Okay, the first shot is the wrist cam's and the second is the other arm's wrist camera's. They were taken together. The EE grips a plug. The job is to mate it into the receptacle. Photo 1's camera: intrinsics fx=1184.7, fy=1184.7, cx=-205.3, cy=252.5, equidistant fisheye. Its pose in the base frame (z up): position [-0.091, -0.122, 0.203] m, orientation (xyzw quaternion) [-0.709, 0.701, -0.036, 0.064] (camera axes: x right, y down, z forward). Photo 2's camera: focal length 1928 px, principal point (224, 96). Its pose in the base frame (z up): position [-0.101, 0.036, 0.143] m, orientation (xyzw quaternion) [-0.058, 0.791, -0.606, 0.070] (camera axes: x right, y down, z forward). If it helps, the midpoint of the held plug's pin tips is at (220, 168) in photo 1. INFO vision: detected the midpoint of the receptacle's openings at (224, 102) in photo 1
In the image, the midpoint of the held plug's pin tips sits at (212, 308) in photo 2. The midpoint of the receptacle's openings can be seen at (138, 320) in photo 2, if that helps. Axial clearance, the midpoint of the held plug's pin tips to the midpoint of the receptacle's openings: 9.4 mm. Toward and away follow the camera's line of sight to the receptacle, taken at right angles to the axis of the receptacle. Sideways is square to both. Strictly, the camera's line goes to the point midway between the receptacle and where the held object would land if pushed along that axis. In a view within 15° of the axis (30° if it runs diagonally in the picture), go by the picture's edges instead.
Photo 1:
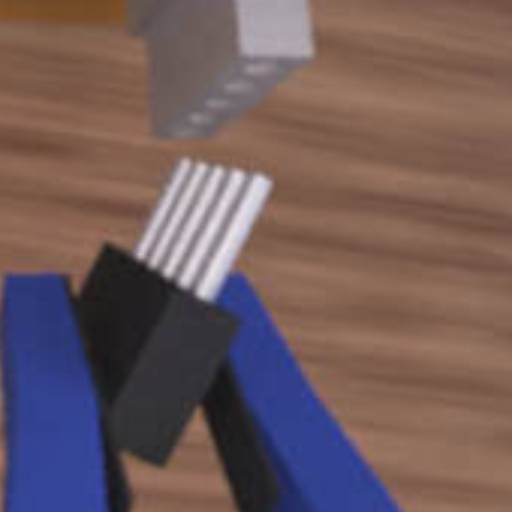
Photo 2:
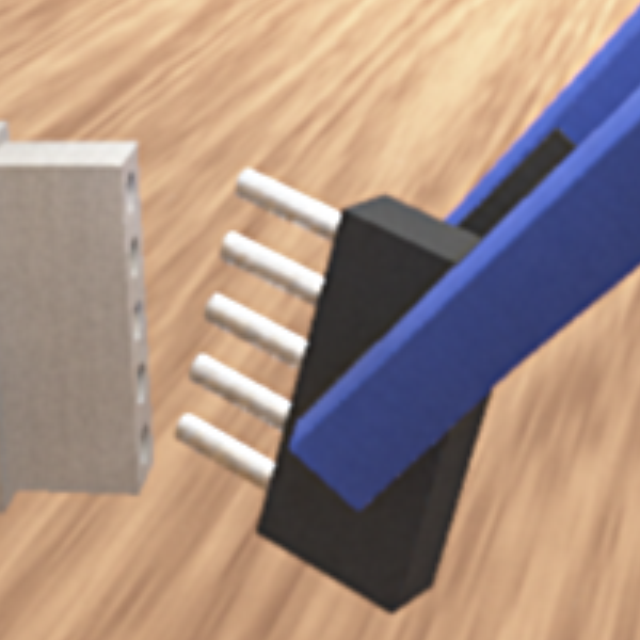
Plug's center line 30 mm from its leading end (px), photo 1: (112, 378)
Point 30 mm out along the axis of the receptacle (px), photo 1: (237, 333)
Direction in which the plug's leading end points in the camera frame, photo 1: [0.44, -0.89, -0.14]
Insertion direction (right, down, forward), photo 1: [0.00, -0.99, 0.14]
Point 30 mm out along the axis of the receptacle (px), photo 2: (391, 326)
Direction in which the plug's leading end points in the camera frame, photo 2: [-0.78, -0.36, 0.51]
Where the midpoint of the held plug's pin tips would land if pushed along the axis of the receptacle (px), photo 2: (133, 306)
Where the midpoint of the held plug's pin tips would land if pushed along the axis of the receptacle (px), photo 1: (214, 97)
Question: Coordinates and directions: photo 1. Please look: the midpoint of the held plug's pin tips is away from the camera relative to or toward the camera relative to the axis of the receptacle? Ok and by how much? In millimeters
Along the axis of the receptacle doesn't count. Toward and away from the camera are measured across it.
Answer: Toward, 3.1 mm
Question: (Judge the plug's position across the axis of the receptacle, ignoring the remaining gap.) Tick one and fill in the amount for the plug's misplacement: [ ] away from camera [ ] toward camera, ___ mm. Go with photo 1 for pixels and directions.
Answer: Toward camera, 3.1 mm
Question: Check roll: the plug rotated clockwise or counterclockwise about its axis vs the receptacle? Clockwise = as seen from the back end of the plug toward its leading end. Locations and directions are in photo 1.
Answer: Clockwise
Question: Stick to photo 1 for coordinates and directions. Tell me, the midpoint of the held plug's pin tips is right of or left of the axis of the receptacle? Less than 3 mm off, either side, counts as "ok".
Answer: ok
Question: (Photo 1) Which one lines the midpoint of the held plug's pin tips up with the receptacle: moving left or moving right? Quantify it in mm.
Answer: Right, 1.2 mm
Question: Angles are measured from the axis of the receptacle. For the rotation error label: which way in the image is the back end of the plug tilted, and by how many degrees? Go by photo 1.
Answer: Left, 30.3°
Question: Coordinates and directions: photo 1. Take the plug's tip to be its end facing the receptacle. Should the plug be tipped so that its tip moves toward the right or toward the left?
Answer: Its tip should move toward the left.
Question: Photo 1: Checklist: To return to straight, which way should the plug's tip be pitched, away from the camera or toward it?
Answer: The tip should be pitched 6.1° away from the camera.
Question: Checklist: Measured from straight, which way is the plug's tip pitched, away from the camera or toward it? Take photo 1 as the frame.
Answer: The tip is pitched 6.1° toward the camera.
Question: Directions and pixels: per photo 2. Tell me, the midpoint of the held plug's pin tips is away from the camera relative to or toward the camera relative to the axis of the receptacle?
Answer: Toward
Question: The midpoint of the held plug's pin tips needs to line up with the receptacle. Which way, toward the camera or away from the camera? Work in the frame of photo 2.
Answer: Away
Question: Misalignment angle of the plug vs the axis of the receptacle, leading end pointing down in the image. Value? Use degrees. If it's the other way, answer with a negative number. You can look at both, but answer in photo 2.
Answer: -23.5
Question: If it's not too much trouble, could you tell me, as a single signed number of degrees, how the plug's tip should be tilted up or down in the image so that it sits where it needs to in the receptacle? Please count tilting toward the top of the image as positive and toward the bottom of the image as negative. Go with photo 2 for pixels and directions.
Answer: -23.5°
